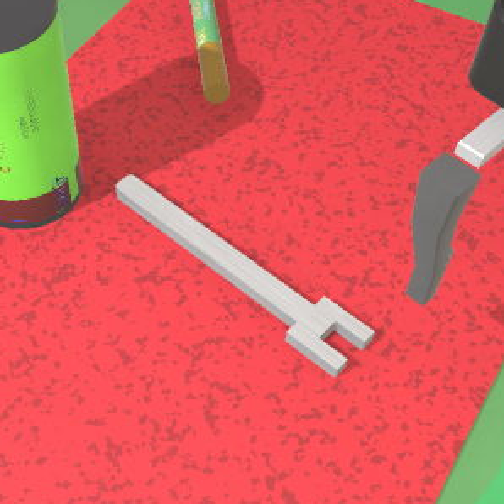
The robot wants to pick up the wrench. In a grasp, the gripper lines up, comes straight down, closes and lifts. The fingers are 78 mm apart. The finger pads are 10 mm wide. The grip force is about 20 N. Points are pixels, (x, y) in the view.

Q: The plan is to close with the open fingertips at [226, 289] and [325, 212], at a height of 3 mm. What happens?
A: It's held firmly, and lifts cleanly.
